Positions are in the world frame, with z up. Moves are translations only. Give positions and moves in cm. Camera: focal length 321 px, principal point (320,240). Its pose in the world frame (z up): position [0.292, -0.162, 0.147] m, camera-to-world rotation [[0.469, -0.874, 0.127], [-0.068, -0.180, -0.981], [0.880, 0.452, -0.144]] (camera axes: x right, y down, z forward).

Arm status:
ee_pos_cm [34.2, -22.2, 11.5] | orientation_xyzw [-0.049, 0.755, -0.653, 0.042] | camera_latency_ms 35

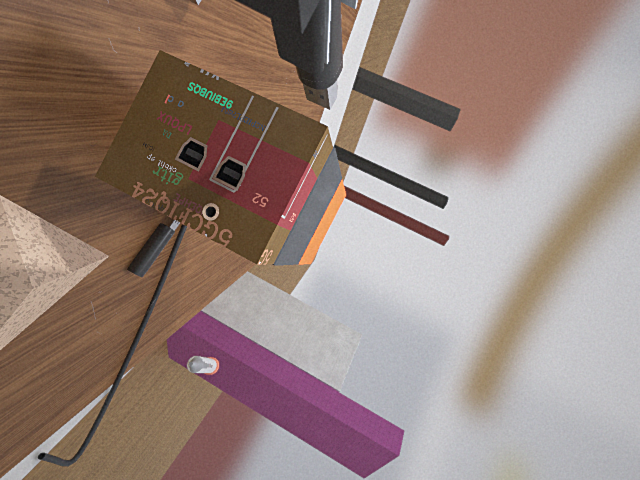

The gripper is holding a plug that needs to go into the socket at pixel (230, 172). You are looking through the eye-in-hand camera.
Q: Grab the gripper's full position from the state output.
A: [34.2, -22.2, 11.5]

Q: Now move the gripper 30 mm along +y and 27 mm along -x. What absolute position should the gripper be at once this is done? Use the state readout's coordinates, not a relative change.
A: [31.5, -19.2, 11.5]

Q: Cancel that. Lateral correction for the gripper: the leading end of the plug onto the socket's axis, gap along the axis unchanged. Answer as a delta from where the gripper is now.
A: [-3.2, -0.4, -2.1]
